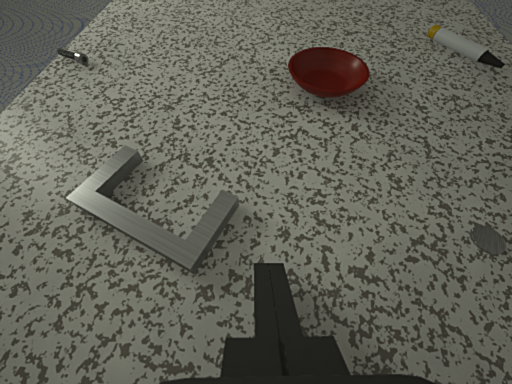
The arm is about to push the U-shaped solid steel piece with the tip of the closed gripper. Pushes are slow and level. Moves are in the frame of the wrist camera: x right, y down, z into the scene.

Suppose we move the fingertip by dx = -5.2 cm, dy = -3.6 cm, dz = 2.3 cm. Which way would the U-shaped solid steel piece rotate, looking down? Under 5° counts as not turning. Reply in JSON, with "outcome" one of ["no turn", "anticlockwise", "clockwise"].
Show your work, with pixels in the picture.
The push goes from (268, 274) to (195, 215).
In the picture, it goes mostly left.
The center of mass is at (146, 211).
The push's line passes above the center of mass.
Pushing left, above the center of mass, turns it counterclockwise.
Answer: {"outcome": "anticlockwise"}
